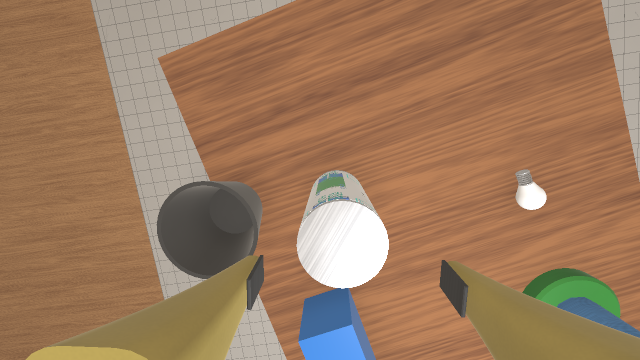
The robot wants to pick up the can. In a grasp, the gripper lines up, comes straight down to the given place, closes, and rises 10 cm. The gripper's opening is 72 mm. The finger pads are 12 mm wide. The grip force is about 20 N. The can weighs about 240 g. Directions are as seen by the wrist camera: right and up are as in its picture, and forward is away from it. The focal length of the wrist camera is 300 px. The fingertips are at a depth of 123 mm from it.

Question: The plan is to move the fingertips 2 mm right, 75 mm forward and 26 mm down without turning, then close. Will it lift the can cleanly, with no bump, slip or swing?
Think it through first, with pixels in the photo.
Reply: Open fingertips: [288, 274] and [398, 277]
Their height above the table: 114 mm
Way in: clear.
The fingers overlap it by 20 mm from their tips.
They meet a corner or a slope.
That's too steep for friction to hold.
Answer: No

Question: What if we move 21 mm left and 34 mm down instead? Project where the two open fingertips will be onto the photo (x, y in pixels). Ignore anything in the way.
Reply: [213, 350] and [389, 356]

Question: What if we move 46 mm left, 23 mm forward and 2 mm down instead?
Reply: [178, 257] and [325, 261]

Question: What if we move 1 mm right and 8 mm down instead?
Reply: [265, 286] and [441, 292]

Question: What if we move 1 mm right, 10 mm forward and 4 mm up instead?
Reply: [269, 252] and [432, 257]
